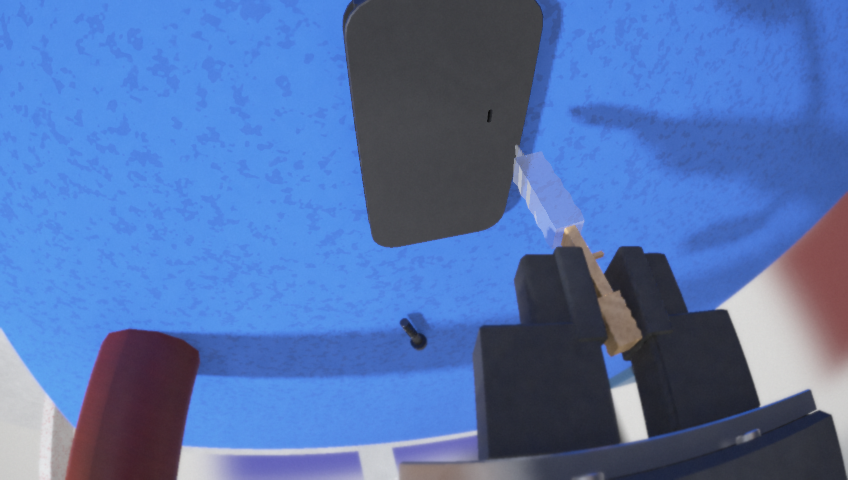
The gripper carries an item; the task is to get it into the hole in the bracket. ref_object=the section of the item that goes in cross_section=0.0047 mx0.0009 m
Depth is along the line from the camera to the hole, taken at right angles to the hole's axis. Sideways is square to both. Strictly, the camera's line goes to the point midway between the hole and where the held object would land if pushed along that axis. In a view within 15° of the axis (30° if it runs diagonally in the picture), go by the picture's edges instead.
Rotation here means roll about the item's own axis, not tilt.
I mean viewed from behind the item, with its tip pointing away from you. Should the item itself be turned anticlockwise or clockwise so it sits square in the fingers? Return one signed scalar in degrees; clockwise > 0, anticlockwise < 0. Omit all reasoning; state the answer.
+8
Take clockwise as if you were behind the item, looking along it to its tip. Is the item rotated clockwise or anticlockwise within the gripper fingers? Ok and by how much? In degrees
8 degrees anticlockwise
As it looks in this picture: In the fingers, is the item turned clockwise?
No
